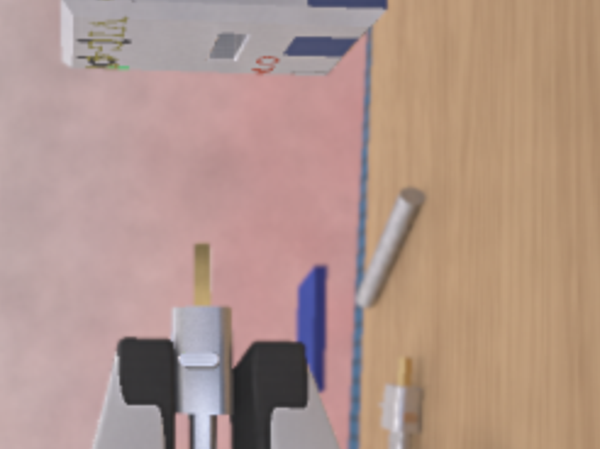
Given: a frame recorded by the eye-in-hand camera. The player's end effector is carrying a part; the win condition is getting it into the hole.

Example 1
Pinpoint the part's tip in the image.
x=202, y=247

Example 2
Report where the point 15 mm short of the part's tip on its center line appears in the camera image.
x=202, y=350

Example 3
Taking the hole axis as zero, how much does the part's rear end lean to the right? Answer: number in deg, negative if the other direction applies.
1

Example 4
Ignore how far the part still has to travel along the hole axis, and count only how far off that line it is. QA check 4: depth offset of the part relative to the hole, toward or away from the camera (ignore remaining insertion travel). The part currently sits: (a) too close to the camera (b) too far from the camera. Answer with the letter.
b

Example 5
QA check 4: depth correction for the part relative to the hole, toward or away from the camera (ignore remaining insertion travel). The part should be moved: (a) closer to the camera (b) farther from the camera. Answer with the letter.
a

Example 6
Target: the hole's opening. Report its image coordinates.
x=227, y=48

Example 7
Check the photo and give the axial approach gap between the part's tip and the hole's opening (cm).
1.37

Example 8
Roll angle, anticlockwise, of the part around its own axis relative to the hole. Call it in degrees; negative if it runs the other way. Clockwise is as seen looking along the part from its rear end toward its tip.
12

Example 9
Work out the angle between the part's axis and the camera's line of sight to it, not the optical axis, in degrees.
79

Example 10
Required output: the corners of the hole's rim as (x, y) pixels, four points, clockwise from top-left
x=221, y=34, x=248, y=35, x=233, y=61, x=208, y=60

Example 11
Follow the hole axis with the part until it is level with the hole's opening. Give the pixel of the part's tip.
x=204, y=153

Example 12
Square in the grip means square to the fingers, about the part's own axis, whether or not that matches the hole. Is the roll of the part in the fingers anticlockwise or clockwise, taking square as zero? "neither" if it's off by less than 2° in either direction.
anticlockwise
